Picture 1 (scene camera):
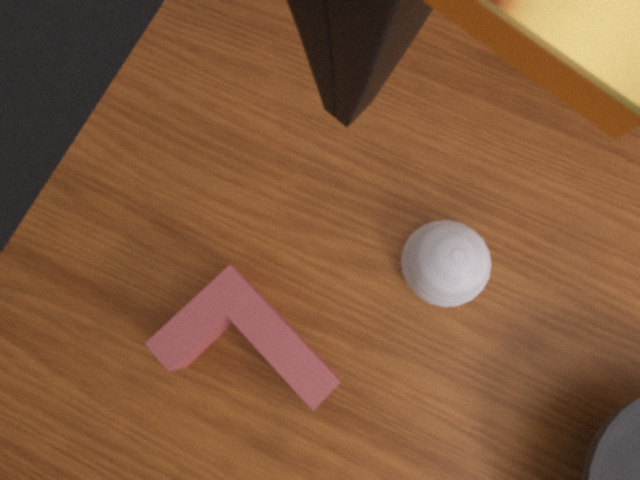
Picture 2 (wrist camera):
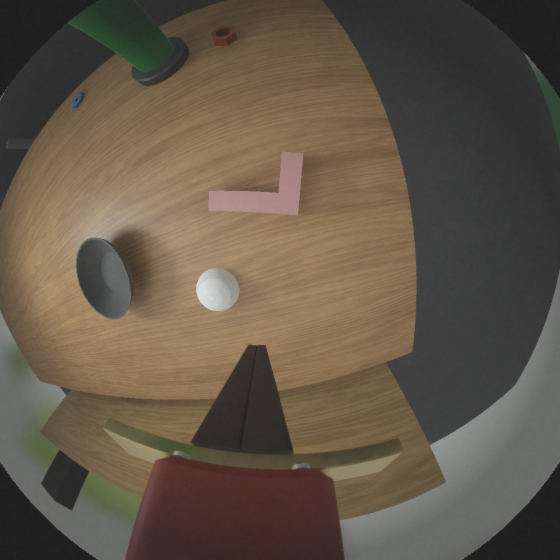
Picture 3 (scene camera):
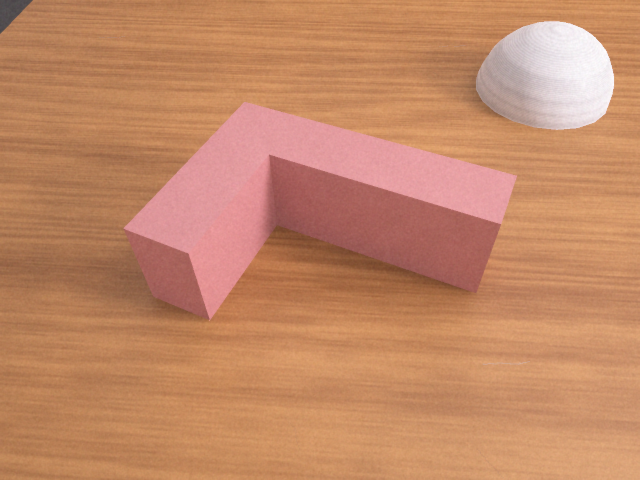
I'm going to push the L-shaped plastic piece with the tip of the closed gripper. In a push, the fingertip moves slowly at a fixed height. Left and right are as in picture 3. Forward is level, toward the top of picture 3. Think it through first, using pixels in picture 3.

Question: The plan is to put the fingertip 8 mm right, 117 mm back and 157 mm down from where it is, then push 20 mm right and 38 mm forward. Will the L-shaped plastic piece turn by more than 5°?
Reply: Center of mass: [310, 203]
Path: [426, 305] to [471, 214]
Looking along the push, its line passes 48 mm right of the center of mass.
Pushing on the right turns it counterclockwise.
Answer: Yes
